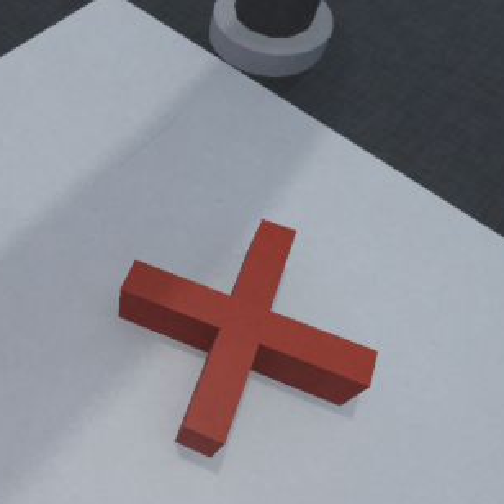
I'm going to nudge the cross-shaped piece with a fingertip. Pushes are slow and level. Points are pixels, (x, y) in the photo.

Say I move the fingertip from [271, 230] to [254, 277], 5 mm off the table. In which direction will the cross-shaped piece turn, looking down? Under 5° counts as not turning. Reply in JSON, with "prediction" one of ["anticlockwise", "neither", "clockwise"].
{"prediction": "neither"}
